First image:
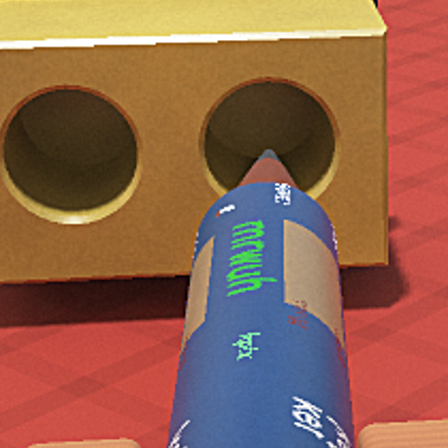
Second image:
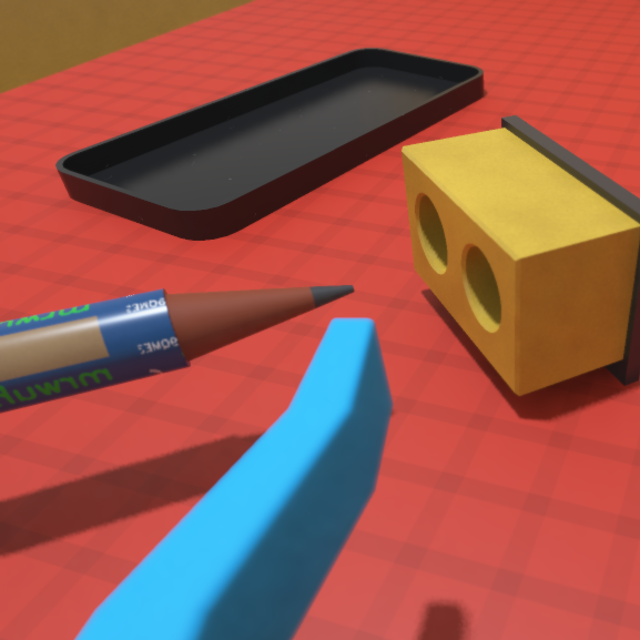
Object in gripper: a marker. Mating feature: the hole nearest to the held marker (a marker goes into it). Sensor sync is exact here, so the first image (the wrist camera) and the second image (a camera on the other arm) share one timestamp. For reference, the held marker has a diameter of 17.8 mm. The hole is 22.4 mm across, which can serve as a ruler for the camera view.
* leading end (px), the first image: x=268, y=155
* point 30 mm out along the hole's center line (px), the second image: x=372, y=318
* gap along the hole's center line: 33.0 mm
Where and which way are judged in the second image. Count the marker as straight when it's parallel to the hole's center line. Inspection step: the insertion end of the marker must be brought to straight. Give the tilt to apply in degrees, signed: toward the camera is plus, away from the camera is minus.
-3°
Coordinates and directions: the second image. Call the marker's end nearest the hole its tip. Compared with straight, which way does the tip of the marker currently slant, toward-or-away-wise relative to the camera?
Toward the camera
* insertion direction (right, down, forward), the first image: [-0.11, -0.42, 0.90]
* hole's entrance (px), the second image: x=480, y=288
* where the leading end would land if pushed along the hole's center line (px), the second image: x=476, y=256
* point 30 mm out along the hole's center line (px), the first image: x=280, y=205
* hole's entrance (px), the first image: x=270, y=147
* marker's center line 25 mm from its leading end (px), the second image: x=245, y=312
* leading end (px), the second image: x=353, y=288
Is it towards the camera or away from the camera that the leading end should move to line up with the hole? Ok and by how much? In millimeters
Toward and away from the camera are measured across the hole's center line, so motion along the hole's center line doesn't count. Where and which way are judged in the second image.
3.6 mm away
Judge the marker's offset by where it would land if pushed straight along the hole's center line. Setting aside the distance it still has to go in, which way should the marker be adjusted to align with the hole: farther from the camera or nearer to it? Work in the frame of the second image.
Farther
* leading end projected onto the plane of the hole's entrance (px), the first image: x=258, y=96
